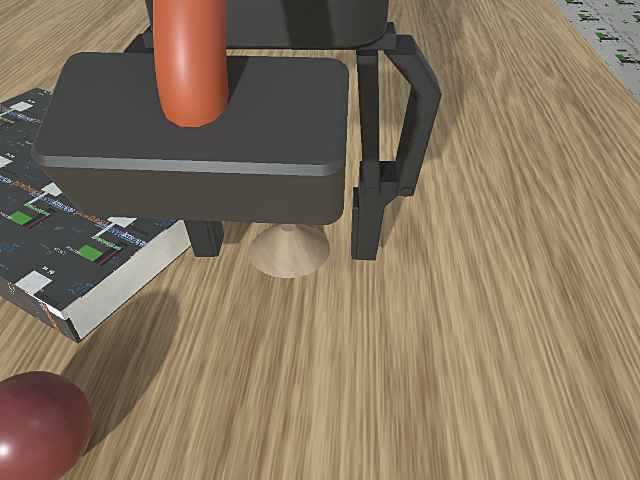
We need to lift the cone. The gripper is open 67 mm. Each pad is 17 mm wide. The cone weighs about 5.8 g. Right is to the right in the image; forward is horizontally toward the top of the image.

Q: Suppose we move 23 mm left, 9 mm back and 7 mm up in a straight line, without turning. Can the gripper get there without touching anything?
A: No
